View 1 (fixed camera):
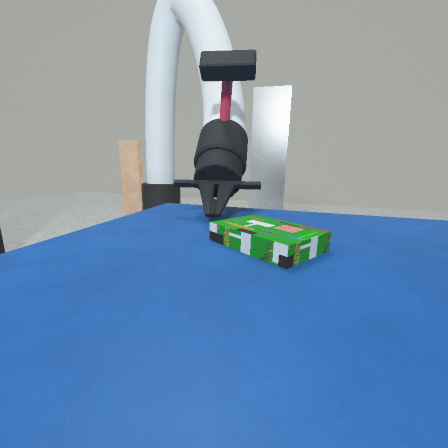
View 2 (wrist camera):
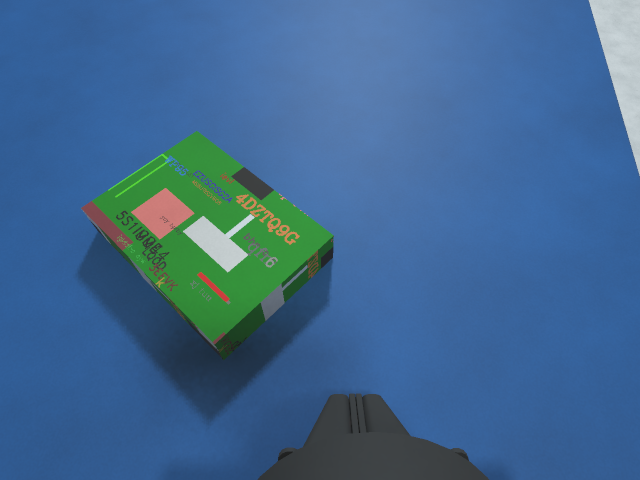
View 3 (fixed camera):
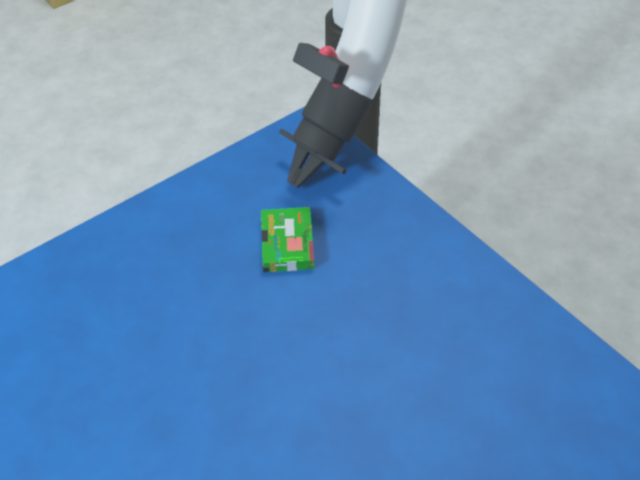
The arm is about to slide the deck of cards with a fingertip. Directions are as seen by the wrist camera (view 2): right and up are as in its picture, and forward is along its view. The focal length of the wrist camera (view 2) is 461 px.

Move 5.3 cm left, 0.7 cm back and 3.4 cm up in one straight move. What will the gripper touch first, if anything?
Nothing

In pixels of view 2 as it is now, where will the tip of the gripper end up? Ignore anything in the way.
(186, 300)

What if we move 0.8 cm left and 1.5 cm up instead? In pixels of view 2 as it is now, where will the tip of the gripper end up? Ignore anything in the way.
(330, 356)

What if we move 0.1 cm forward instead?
(354, 400)
